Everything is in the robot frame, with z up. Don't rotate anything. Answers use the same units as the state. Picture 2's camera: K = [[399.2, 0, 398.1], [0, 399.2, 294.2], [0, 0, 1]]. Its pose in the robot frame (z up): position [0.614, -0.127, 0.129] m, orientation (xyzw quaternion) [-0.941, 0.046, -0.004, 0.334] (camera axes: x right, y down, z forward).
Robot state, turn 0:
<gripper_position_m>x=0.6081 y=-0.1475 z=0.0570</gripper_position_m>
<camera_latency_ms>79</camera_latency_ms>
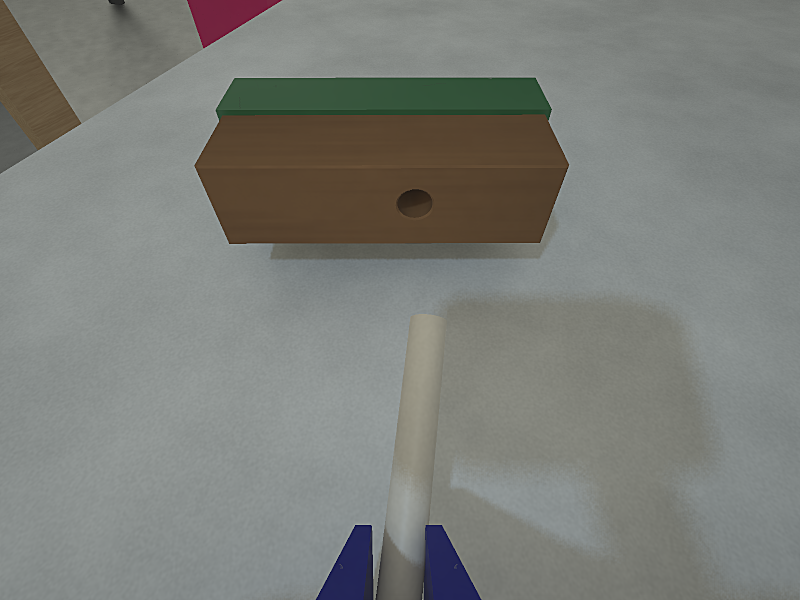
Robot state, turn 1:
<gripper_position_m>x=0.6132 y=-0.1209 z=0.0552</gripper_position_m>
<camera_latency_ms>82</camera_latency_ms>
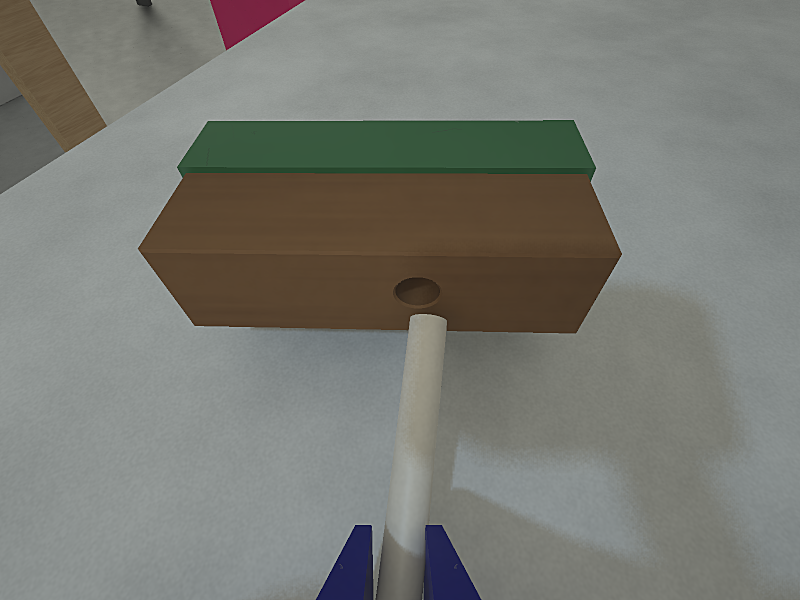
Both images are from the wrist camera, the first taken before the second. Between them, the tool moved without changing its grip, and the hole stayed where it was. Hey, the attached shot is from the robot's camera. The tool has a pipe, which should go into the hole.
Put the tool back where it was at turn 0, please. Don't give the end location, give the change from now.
x=-0.0051 y=-0.0266 z=0.0018
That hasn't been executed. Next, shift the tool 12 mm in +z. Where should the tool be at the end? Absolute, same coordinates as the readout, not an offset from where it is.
x=0.6132 y=-0.1209 z=0.0672
